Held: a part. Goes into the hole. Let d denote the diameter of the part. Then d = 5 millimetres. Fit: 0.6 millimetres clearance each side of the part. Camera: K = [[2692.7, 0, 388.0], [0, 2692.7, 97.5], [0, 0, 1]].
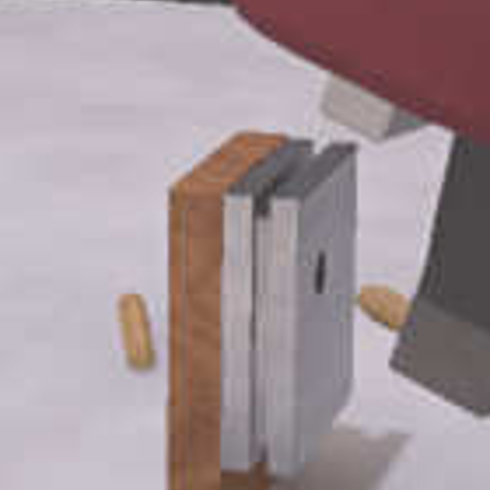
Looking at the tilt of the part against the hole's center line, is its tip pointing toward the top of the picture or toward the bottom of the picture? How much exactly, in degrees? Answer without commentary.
up, 22°
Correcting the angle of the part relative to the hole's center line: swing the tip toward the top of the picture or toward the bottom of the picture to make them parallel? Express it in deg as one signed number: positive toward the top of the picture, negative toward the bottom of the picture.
-22
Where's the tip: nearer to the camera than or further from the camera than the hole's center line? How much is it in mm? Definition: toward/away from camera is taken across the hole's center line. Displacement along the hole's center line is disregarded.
further, 1 mm
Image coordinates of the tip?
(361,294)
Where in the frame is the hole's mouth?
(320,273)
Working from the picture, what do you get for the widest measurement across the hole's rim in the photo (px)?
45 px
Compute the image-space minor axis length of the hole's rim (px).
10 px
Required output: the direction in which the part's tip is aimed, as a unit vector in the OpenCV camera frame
[-0.83, -0.42, 0.36]
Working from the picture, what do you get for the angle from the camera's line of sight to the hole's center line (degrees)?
77°
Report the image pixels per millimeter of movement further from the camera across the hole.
1.6
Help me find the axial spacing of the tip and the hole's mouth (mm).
6 mm
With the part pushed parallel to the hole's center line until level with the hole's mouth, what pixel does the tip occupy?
(319,290)
